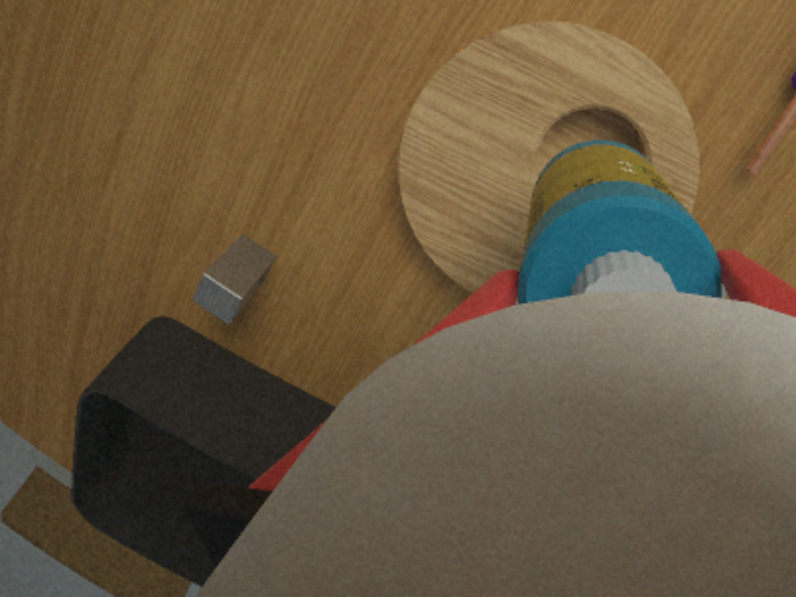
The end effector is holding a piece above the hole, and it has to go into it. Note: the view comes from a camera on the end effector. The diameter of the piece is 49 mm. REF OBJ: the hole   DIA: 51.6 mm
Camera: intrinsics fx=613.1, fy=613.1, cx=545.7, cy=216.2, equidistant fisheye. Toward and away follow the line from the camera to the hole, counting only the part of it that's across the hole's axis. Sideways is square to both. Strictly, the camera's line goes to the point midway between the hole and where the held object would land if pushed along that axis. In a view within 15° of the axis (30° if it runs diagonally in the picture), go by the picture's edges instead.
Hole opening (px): (592, 164)
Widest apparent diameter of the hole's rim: 112 px
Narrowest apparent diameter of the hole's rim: 107 px
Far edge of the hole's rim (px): (612, 213)
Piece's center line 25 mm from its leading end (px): (603, 226)
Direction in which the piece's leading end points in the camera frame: [0.02, -0.28, 0.96]
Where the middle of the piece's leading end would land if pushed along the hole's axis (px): (581, 161)
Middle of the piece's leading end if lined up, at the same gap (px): (611, 209)
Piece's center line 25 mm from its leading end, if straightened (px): (608, 231)

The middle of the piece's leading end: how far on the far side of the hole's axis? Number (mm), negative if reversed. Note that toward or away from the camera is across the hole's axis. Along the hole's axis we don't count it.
-3.2

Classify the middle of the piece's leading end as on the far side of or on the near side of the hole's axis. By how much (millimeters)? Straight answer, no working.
3.2 mm to the near side

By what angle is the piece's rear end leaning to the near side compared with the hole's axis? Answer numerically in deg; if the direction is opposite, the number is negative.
+5

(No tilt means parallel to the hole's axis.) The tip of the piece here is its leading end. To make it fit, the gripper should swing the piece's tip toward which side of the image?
Left

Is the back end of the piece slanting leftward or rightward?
It slants leftward.
